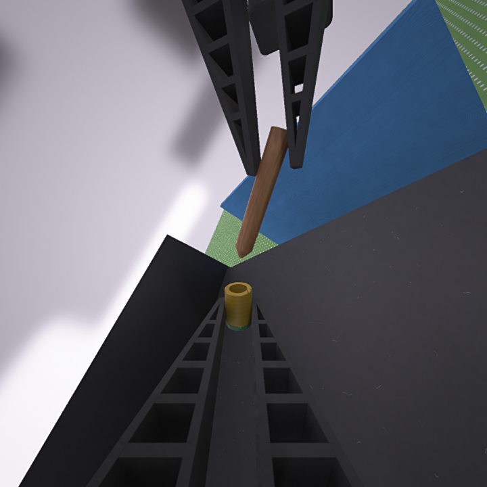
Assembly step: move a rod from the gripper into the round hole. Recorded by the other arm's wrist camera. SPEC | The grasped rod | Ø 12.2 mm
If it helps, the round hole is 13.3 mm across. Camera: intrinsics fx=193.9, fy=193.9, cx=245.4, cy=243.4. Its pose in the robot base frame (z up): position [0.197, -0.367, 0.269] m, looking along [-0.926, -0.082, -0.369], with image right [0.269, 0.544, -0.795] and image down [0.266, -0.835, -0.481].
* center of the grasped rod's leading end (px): (240, 257)
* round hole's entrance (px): (238, 288)
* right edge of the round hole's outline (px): (247, 288)
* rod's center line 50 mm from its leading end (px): (264, 185)
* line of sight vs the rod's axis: 63 degrees
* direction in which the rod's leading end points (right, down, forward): [-0.29, 0.88, 0.38]
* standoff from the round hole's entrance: 24.4 mm
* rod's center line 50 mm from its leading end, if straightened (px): (239, 181)
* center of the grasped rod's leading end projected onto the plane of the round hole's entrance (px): (241, 288)
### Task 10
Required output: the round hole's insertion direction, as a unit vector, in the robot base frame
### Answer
[0.00, -0.82, -0.57]
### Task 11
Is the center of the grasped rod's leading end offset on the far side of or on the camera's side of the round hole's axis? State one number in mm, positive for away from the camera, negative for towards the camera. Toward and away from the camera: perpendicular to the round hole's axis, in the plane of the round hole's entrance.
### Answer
-0.8
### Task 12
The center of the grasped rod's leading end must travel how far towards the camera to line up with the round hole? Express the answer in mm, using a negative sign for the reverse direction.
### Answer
-0.8
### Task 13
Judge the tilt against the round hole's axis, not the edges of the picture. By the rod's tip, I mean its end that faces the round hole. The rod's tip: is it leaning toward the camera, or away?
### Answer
away
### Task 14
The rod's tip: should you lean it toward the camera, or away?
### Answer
toward
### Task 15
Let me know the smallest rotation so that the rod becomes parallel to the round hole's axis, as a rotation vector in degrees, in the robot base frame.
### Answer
[15, -7, 9]
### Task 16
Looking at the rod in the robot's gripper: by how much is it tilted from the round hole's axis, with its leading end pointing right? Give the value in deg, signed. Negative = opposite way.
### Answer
-17
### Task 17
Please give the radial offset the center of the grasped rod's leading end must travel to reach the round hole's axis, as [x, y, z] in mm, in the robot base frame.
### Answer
[-1.3, -1.2, 1.8]
